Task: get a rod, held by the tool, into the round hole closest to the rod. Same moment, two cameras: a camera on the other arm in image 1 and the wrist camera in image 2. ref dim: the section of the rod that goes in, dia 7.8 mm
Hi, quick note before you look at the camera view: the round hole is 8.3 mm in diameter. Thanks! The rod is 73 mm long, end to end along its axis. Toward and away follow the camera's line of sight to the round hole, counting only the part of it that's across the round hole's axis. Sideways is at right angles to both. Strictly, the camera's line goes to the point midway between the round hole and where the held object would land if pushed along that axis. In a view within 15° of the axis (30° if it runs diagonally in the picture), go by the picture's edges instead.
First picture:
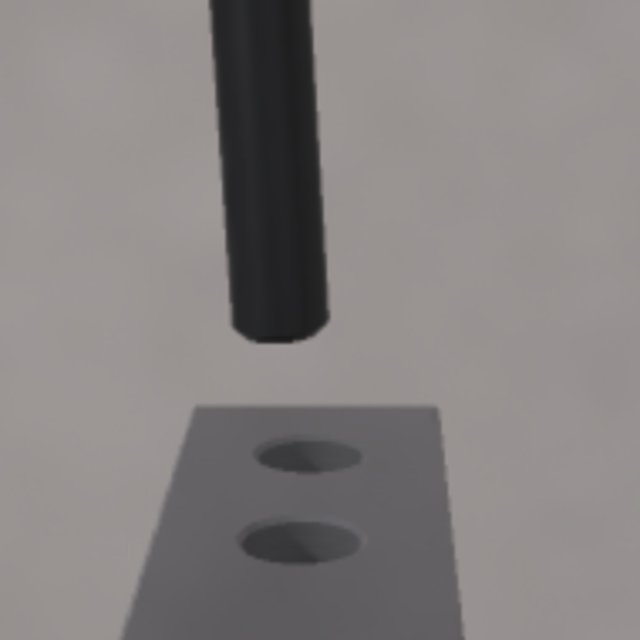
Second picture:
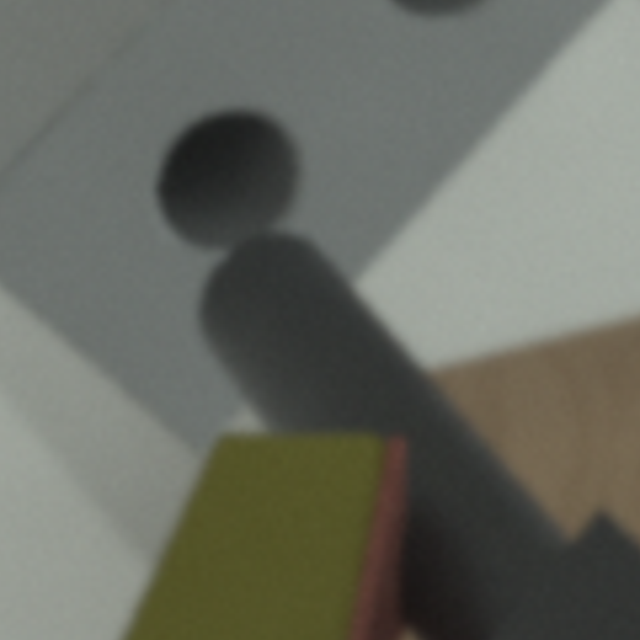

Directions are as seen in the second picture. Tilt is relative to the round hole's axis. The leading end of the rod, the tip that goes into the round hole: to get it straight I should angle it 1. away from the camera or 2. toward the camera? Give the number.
1
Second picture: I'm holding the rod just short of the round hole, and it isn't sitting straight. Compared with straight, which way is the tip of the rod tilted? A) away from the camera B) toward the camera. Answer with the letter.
B
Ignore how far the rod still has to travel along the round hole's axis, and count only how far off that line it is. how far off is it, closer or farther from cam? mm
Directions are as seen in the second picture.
farther, 3 mm
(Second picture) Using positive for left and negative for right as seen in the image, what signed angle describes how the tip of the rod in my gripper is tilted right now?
4°
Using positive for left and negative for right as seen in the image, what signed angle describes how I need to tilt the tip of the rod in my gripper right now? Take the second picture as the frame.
-4°
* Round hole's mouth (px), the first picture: (310, 452)
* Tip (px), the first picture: (281, 331)
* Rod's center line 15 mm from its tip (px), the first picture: (269, 147)
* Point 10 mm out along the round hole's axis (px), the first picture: (310, 329)
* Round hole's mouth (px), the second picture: (228, 182)
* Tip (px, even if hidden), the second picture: (263, 296)
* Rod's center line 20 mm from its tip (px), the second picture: (379, 444)
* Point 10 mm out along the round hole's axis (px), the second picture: (265, 244)
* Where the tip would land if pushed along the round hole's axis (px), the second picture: (229, 237)
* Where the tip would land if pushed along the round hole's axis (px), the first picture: (282, 443)
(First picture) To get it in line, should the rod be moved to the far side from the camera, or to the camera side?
To the camera side, 2 mm.
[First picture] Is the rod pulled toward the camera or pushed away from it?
pushed
